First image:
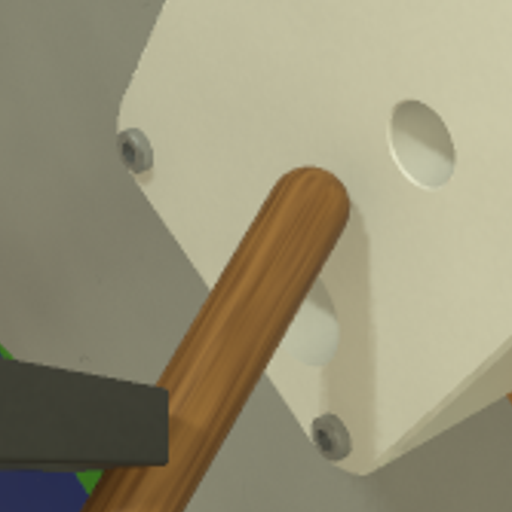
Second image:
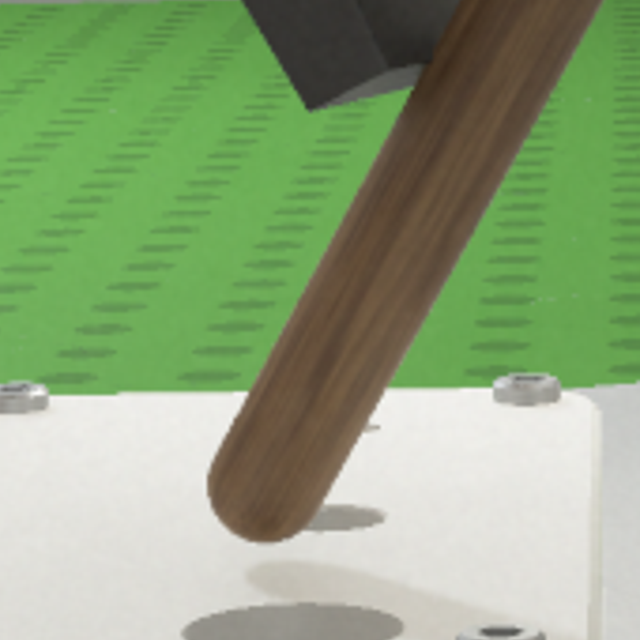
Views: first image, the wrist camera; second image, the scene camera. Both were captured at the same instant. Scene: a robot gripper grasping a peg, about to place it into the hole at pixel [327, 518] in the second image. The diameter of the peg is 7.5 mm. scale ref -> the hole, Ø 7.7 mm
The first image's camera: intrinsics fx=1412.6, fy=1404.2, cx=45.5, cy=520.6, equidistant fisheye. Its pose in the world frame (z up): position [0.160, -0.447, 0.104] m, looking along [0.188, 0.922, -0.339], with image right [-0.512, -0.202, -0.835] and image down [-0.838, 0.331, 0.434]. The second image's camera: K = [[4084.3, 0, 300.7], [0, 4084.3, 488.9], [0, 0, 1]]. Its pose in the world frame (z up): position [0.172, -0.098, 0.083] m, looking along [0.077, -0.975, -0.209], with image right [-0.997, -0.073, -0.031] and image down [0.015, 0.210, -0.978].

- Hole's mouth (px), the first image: (420, 145)
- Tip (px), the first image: (326, 176)
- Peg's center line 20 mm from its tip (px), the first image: (224, 352)
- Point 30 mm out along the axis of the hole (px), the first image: (133, 267)
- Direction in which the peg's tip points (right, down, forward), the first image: [0.50, -0.84, 0.19]
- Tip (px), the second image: (240, 530)
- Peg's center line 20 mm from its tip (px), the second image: (382, 272)
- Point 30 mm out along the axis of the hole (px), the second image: (313, 62)
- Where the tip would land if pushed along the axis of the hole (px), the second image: (241, 556)
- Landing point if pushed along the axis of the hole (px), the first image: (340, 170)
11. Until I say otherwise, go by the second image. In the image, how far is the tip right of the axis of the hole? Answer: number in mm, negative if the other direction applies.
-5.6
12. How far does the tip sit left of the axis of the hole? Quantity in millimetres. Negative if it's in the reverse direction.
+5.6
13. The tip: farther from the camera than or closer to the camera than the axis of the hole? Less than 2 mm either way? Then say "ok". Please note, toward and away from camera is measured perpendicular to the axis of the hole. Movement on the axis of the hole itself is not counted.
Closer
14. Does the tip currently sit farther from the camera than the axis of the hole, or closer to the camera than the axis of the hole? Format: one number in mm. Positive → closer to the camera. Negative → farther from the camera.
+10.6
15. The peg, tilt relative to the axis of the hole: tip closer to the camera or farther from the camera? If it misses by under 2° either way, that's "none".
Farther
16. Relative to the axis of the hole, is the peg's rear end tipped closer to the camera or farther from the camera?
Closer
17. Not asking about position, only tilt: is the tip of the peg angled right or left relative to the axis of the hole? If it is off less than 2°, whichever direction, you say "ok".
Left
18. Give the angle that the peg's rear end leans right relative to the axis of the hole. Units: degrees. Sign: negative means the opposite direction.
+27.6
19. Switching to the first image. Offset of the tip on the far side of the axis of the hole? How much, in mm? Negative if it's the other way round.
+12.0
